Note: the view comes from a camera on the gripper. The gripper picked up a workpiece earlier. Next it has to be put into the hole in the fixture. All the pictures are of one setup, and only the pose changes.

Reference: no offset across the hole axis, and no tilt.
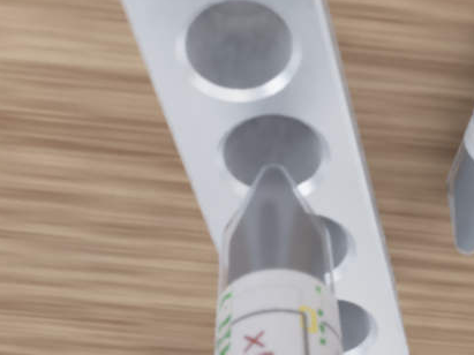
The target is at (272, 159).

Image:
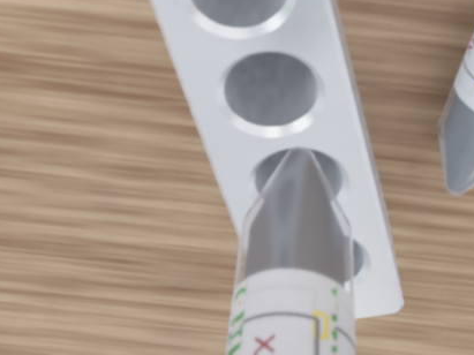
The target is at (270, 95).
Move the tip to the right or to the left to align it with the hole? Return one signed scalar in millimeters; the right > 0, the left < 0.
-6
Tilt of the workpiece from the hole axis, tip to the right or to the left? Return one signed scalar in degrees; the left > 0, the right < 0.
-4.3
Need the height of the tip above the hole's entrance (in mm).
18 mm

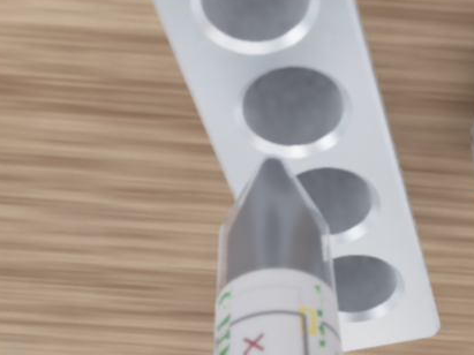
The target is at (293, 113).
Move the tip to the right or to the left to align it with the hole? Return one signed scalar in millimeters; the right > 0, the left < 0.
5
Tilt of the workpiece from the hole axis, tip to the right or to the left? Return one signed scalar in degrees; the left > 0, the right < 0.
0.0
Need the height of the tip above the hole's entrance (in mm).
6 mm

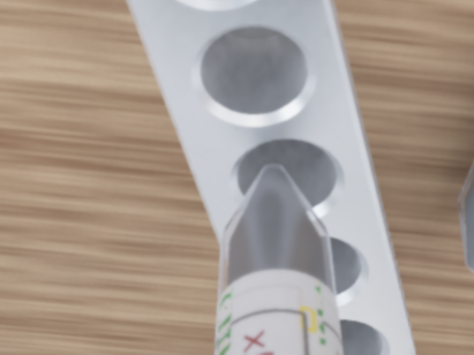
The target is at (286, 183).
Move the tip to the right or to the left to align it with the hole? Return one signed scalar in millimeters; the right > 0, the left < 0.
3
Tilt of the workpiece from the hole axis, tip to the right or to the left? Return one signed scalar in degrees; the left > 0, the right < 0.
0.0
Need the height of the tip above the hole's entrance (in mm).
2 mm

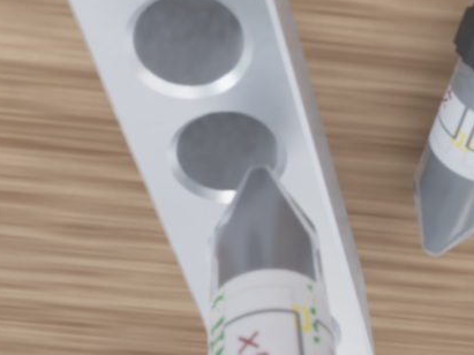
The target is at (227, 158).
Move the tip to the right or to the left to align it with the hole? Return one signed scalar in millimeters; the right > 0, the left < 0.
-7
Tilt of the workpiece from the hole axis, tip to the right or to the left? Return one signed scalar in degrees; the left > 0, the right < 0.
2.6
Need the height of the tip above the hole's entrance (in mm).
0 mm

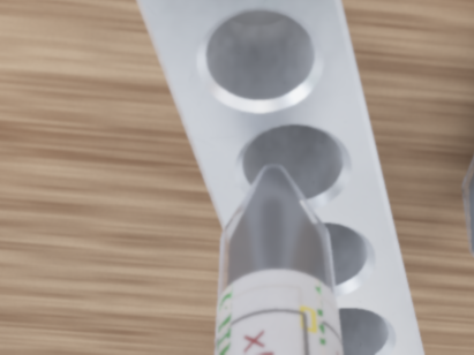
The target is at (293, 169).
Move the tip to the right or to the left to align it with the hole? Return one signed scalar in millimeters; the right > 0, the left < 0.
4
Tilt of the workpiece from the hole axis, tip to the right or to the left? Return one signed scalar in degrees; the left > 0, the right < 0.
-1.2
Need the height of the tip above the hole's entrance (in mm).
2 mm

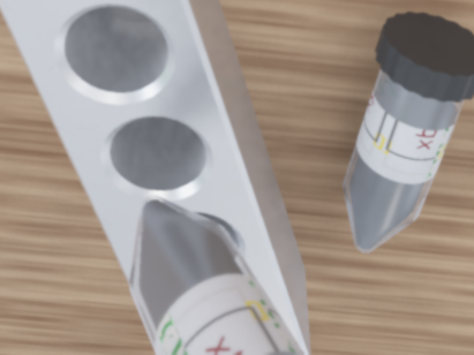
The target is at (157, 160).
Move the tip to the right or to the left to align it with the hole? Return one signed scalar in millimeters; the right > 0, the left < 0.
0
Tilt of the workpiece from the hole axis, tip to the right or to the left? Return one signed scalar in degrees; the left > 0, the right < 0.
24.3
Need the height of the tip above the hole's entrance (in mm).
12 mm

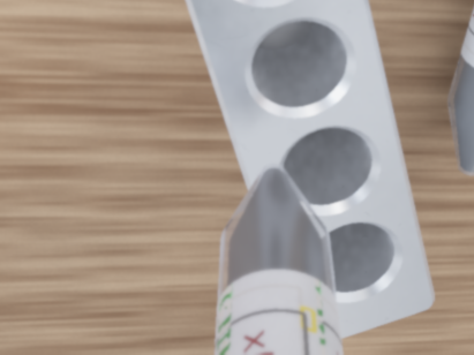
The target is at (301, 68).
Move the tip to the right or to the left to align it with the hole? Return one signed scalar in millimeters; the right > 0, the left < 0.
13
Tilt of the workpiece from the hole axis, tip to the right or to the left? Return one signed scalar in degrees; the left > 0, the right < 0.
-11.0
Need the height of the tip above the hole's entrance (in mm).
12 mm
